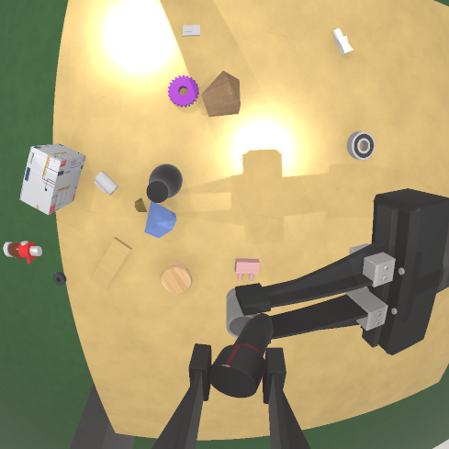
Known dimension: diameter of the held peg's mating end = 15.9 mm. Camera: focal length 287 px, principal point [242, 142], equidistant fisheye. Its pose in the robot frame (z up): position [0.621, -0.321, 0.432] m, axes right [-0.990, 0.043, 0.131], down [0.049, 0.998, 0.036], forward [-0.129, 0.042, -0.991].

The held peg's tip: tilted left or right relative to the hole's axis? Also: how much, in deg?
Right, 22 degrees
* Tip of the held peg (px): [263, 319]
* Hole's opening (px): [243, 326]

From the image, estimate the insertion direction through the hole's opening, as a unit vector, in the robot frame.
[-0.07, 0.00, -1.00]

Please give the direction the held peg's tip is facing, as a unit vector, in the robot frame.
[-0.44, 0.02, -0.90]

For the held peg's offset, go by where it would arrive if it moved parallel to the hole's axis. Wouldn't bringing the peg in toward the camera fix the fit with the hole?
No

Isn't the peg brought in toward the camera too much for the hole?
Yes

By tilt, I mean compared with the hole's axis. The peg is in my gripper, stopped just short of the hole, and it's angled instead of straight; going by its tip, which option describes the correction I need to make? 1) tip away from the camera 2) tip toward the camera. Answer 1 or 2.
2

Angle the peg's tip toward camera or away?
toward
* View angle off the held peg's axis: 39 degrees

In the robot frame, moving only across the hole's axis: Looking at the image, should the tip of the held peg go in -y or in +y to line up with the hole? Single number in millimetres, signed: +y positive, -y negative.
7.5

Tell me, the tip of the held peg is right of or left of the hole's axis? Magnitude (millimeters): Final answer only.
Right, 12.3 mm

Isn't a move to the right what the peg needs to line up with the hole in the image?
No
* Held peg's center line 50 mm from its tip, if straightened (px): [277, 382]
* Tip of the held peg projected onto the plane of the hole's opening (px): [262, 315]

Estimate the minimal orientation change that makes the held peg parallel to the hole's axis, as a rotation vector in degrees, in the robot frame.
[-1, -22, 0]

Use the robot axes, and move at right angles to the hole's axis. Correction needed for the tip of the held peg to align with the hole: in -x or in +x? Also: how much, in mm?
+x, 11.7 mm
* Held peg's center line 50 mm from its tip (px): [233, 379]
